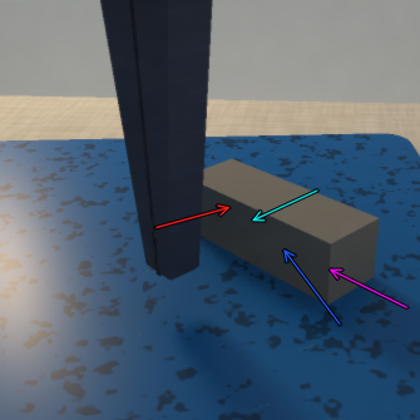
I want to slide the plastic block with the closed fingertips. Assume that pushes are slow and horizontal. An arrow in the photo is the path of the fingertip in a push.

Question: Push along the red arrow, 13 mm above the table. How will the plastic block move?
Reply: It slides, and turns clockwise by about 20° (seen from above).
